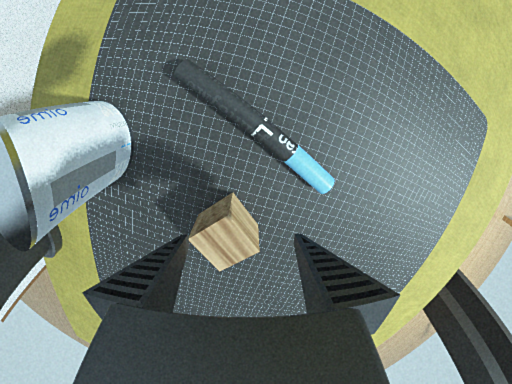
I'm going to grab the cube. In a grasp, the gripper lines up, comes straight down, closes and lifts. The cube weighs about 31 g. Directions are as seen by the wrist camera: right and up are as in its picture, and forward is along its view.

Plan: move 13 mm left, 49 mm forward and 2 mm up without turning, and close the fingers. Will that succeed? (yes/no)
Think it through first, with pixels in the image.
Open fingertips: (191, 224) and (268, 224)
Their height above the table: 9 mm
Way in: clear.
The fingers overlap it by 28 mm from their tips.
Width at the pads: 50 mm
Once gripped, the pads press on it head-on.
Weight: about 31 g
Center of mass: (226, 231), 1 mm horizontally from the middle of where it's gripped
The pads can hold that.
Answer: yes

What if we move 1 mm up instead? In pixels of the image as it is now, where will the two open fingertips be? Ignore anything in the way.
(188, 238) and (294, 237)

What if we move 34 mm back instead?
(167, 254) and (307, 254)

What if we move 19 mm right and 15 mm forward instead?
(222, 235) and (317, 233)

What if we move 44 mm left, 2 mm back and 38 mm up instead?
(125, 178) and (219, 175)

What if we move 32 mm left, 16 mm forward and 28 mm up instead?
(153, 193) and (242, 192)

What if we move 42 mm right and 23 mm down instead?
(258, 276) and (354, 268)

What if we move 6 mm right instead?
(198, 240) and (304, 238)
